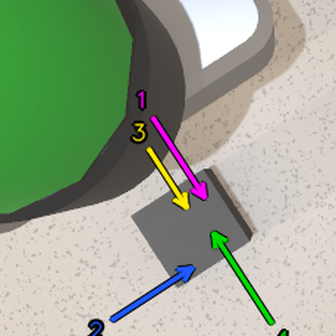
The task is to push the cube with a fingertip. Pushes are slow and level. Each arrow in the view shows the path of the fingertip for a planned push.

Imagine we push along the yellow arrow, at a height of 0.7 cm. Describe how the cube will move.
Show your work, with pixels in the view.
The push goes from [149, 149] to [186, 206].
In the view, it goes mostly down.
The center of mass is at [195, 225].
The push's line passes through the center of mass.
Pushing down, through the center of mass, slides it with almost no turn.
Answer: It slides along with almost no turn.
